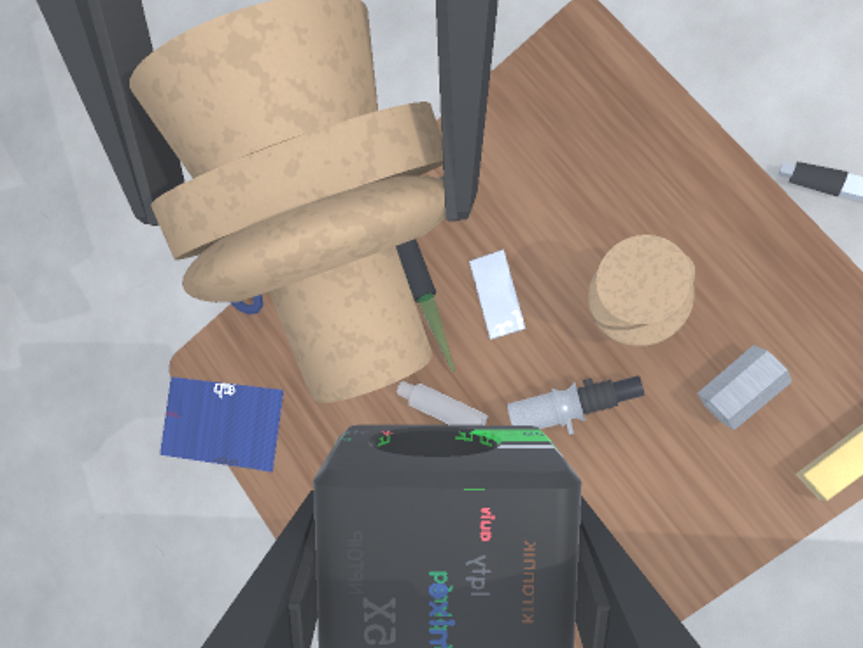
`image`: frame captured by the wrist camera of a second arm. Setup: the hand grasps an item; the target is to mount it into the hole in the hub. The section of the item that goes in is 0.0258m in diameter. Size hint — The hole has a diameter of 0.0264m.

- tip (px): (373, 378)
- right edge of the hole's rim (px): (498, 439)
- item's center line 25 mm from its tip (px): (328, 257)
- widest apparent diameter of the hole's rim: 127 px
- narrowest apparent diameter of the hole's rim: 28 px
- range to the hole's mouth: 14.2 cm
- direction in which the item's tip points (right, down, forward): [0.33, 0.91, 0.25]
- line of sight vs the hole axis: 77 deg
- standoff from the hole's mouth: 13.4 mm
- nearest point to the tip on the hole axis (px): (435, 376)
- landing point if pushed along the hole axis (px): (373, 443)

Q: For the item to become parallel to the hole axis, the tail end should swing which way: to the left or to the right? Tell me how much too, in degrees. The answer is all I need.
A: 19 deg right

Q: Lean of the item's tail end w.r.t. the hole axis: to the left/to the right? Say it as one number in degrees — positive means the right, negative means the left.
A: -19

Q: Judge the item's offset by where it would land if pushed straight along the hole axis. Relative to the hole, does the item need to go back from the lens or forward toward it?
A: Back from the lens, 2.4 mm.

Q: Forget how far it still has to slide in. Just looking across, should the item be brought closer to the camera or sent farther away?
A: farther away

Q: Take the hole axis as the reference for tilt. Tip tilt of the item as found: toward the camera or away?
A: As found, the tip is tilted 4° away from the camera.
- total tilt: 20 deg
